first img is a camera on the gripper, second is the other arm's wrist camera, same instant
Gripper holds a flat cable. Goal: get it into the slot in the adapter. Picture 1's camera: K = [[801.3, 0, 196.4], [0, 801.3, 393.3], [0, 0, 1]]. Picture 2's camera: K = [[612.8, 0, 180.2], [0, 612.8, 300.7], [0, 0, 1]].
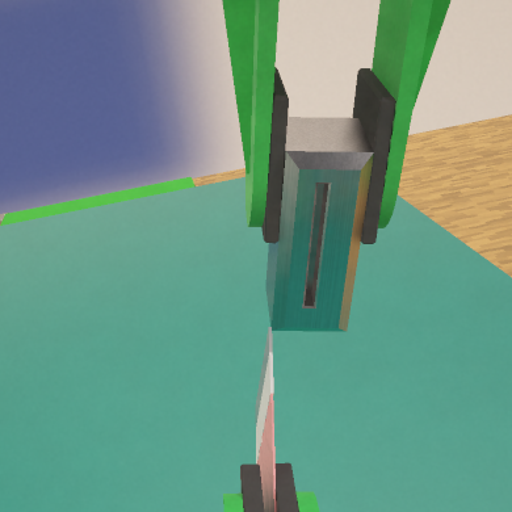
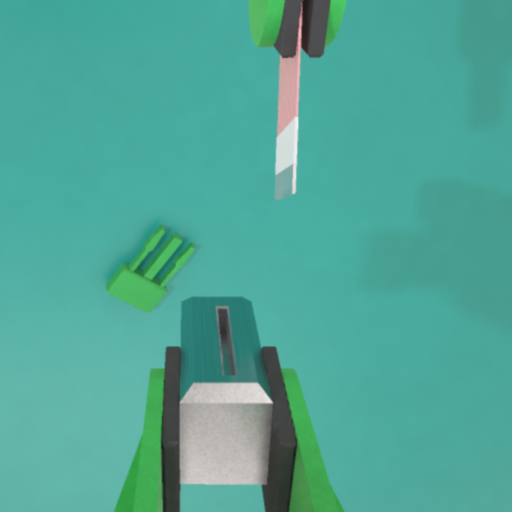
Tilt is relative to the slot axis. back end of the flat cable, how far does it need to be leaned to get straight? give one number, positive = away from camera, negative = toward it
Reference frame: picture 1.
-19°
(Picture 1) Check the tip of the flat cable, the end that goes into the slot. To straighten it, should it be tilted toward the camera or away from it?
Away from it
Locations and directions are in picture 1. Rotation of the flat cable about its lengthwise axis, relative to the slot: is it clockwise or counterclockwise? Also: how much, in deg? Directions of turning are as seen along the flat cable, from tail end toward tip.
1° clockwise
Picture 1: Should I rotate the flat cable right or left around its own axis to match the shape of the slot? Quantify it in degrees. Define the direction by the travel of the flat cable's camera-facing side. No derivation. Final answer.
1° left
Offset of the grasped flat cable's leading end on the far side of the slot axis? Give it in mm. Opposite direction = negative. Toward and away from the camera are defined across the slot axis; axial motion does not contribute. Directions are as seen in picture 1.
6.1
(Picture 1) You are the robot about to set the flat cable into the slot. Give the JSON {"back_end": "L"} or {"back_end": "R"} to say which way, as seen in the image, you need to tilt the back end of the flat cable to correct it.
{"back_end": "R"}
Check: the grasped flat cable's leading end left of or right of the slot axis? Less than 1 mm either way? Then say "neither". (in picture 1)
left
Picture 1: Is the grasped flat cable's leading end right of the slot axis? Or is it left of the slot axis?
left
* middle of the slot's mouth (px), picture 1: (316, 248)
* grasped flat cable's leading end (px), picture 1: (263, 369)
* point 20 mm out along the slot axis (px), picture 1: (333, 321)
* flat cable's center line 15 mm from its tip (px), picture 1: (265, 467)
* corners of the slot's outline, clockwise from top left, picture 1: (317, 184), (328, 184), (314, 306), (304, 306)
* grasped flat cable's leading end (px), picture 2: (283, 197)
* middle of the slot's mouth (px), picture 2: (225, 337)
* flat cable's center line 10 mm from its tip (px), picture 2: (286, 128)
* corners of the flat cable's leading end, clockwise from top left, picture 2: (274, 199), (291, 193), (294, 194), (277, 199)
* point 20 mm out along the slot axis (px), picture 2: (229, 210)
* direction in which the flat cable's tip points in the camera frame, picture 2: [-0.02, 0.99, 0.12]
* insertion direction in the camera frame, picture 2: [0.00, 0.89, 0.45]
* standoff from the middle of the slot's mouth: 19.4 mm
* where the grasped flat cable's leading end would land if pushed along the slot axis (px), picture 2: (275, 312)
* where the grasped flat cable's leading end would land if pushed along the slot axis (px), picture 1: (255, 295)
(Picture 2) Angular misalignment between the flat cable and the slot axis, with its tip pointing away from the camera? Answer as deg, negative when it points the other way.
-20
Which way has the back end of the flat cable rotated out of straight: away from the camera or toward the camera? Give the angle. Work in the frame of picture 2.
Away from the camera, 20°
